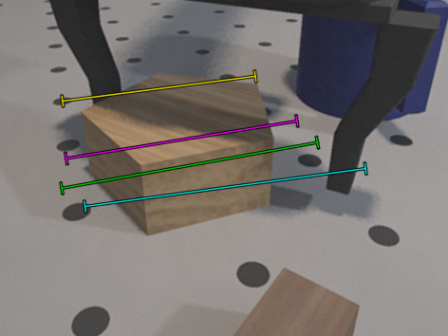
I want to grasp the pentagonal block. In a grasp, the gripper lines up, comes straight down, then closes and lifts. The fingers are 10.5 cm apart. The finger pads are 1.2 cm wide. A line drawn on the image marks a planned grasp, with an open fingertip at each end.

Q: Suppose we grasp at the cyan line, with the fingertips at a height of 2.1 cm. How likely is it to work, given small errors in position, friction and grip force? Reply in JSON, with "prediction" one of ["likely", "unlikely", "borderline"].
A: {"prediction": "unlikely"}
